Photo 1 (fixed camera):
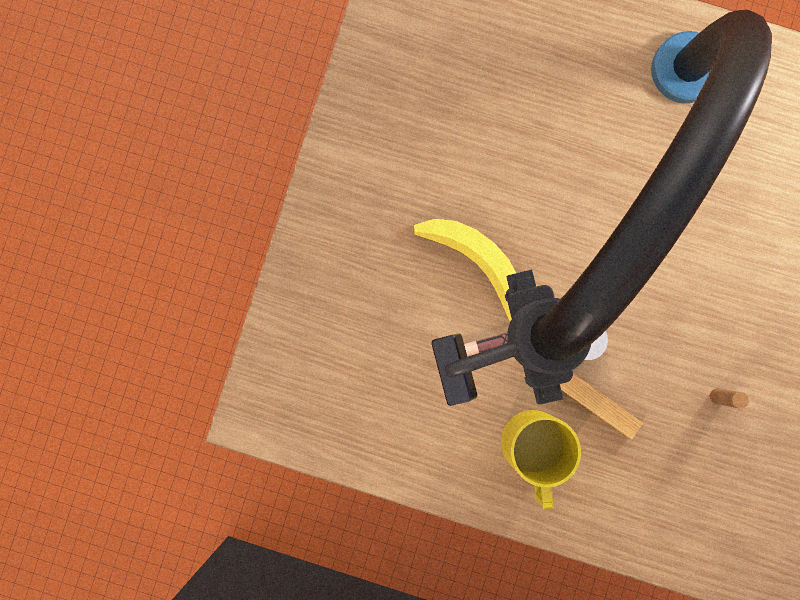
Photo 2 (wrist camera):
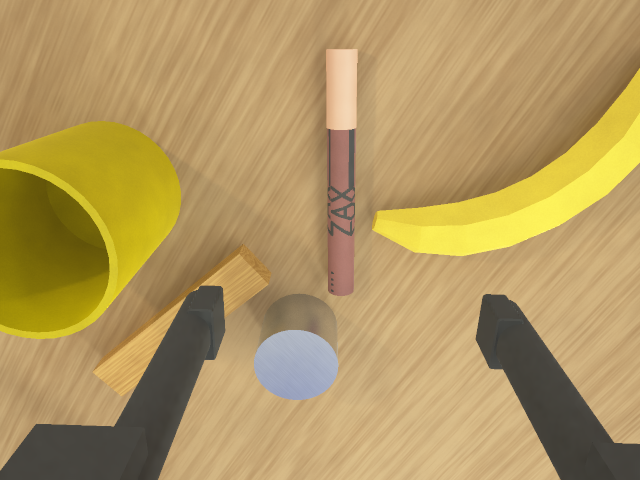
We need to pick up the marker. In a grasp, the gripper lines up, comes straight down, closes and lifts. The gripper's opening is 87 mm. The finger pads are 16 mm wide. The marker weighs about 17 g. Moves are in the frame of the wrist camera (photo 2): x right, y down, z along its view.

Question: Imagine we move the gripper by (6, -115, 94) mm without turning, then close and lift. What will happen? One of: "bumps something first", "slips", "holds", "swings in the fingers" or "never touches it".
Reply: holds
